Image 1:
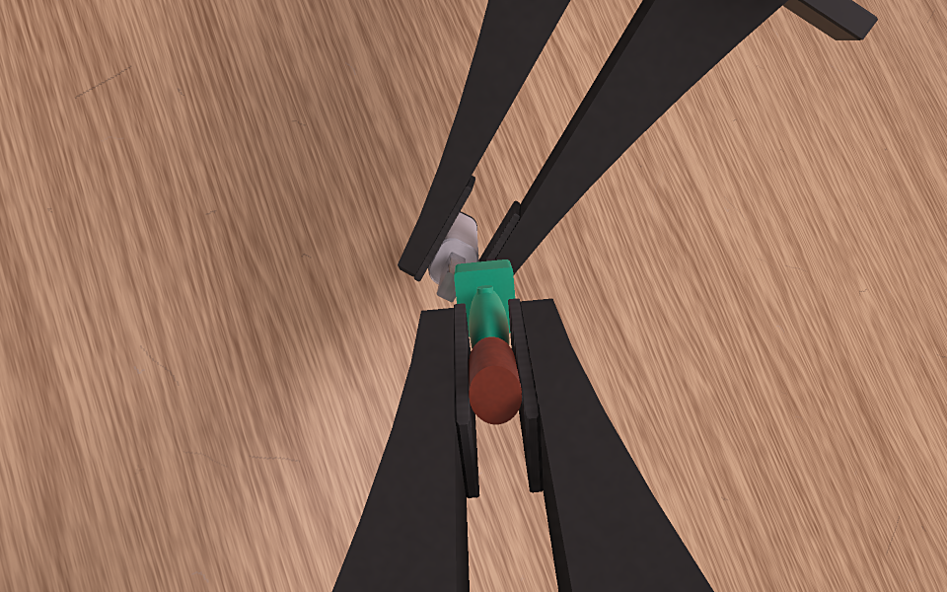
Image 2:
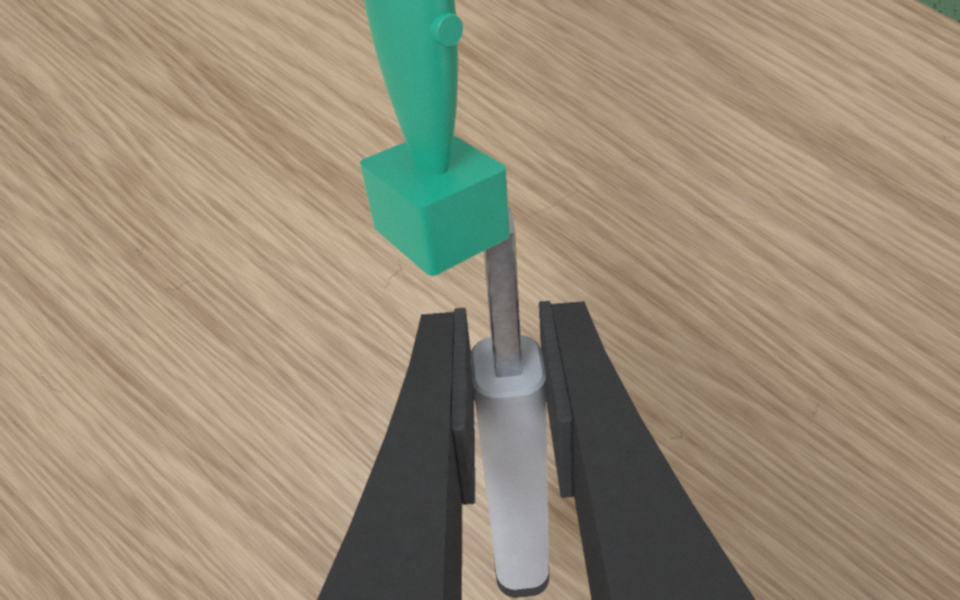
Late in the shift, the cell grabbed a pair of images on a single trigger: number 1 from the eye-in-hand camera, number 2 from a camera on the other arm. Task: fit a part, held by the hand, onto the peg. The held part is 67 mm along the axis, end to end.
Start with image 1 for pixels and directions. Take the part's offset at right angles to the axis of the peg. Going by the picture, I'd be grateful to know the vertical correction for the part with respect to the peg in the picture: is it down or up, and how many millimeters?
Up, 1.0 mm

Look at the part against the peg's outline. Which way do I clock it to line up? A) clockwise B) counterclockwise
A

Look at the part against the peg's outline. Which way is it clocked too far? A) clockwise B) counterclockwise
B

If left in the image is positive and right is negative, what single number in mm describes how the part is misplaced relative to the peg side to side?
-8.6 mm

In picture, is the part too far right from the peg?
Yes

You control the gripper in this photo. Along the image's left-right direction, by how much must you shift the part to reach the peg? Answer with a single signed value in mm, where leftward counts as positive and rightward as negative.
+8.6 mm
